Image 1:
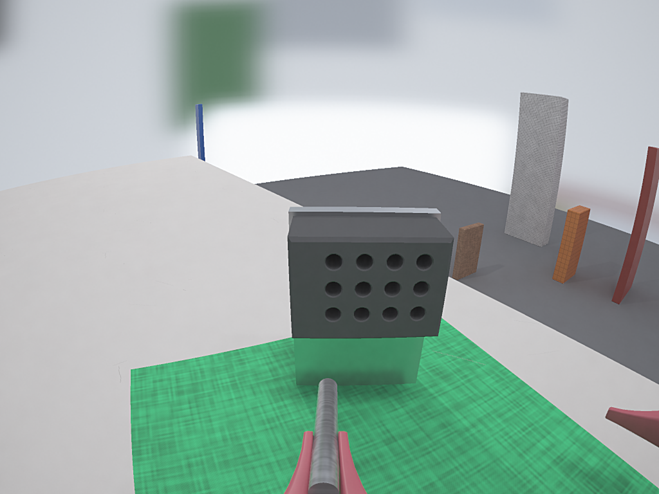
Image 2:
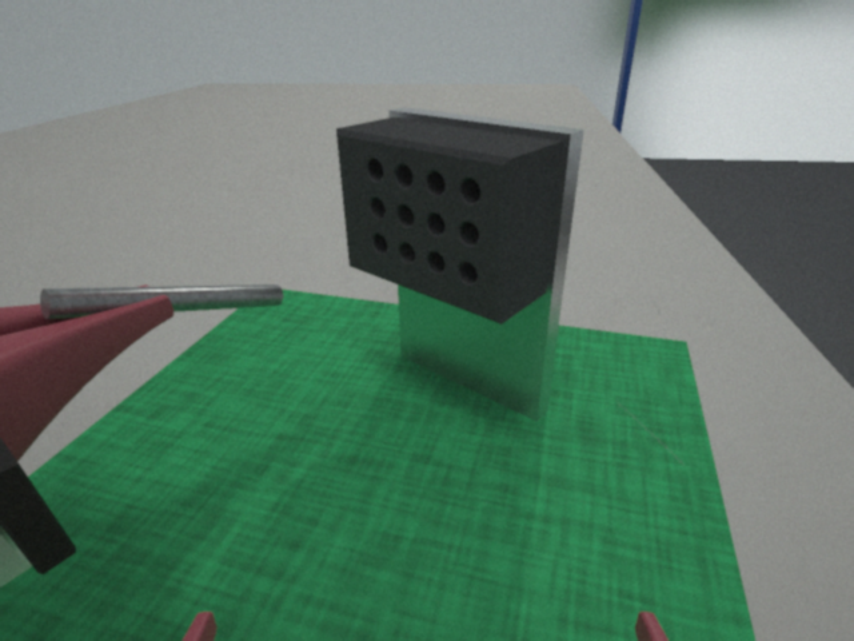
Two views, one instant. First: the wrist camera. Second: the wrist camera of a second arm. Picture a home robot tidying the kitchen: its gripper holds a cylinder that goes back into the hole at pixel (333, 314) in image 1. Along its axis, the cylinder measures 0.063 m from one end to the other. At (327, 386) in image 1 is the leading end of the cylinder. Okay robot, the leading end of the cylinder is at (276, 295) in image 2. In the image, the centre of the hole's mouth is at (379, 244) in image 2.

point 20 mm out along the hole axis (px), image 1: (333, 339)
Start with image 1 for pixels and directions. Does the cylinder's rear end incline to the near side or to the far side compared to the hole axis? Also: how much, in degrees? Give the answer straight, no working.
near side, 20°
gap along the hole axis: 44.5 mm
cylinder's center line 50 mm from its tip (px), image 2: (105, 301)
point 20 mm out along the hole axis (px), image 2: (338, 261)
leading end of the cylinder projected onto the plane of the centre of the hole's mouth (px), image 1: (327, 322)
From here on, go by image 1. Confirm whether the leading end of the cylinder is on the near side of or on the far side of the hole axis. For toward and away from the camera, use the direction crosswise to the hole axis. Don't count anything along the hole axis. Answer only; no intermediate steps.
far side
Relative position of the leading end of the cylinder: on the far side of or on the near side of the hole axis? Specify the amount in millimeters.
far side, 4.2 mm
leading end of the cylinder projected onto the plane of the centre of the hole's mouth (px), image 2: (375, 253)
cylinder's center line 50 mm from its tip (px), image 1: (324, 463)
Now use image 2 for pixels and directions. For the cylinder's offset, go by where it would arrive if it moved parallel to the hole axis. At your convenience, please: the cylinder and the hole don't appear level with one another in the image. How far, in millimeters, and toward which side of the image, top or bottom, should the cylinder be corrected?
Toward the top, 2.5 mm
